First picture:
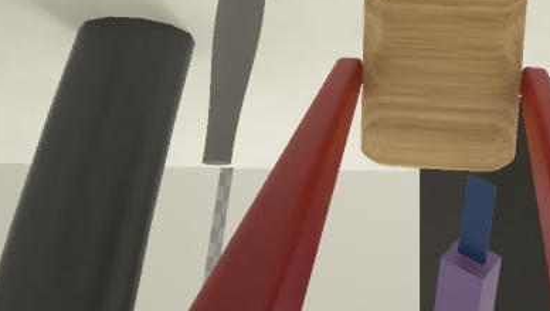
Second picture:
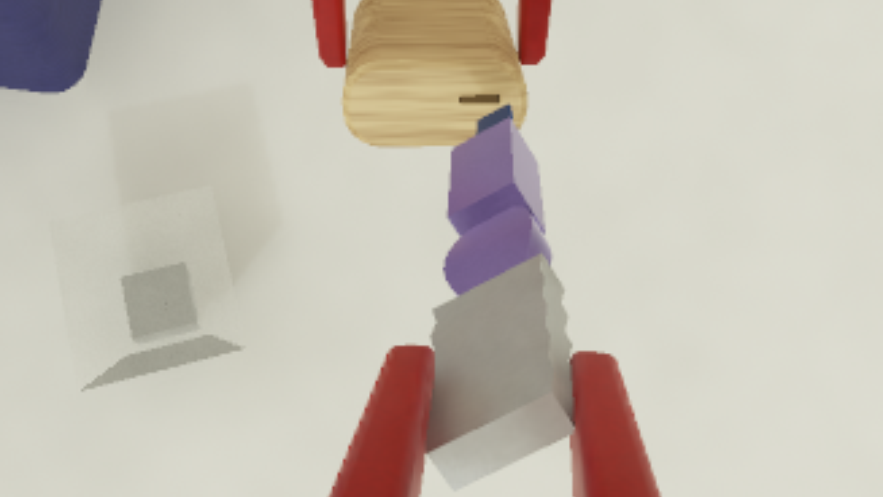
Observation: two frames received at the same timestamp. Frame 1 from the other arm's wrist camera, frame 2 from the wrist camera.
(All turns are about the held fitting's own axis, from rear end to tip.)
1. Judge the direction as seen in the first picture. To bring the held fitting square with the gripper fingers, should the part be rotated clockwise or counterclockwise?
Counterclockwise

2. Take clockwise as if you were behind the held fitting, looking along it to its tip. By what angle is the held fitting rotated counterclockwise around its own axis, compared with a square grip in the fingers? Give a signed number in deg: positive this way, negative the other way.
32
